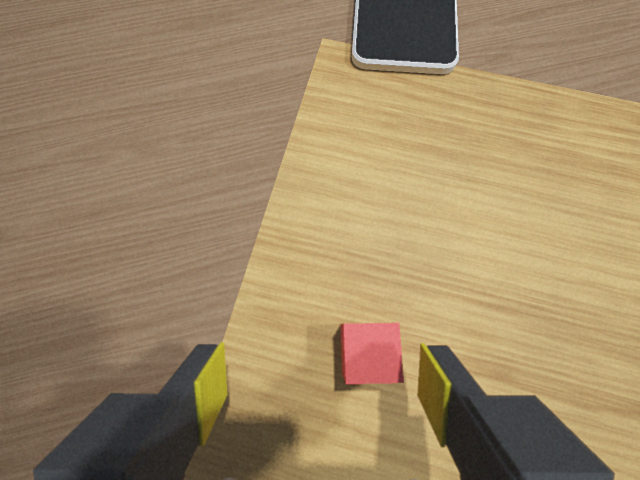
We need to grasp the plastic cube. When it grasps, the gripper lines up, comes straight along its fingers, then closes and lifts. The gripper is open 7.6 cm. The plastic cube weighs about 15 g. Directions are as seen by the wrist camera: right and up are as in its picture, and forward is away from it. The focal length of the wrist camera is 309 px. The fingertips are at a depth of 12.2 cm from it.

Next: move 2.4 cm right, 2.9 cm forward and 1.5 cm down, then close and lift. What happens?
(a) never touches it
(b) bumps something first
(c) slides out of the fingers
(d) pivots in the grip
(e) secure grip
e

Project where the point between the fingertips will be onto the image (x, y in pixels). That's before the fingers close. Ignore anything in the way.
(369, 374)

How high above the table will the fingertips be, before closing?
1.0 cm
